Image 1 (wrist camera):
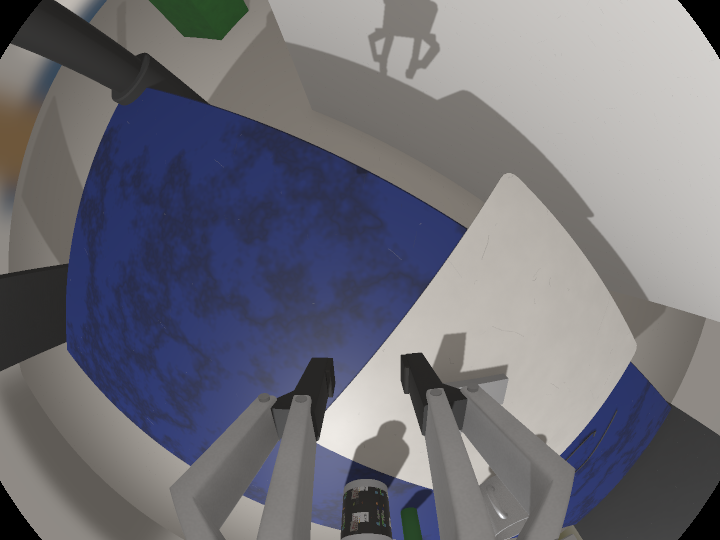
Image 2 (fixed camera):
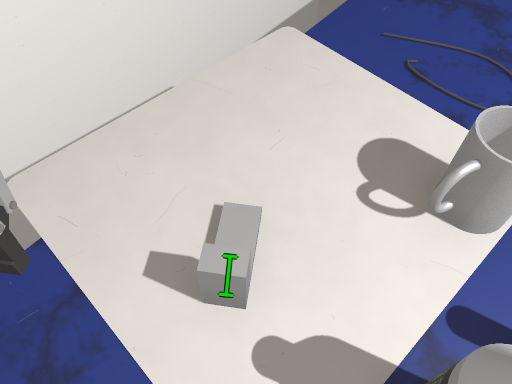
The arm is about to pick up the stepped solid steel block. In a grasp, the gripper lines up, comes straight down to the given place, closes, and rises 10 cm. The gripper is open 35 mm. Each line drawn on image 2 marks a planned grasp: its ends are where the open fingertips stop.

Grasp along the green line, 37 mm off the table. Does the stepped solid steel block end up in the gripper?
Yes.
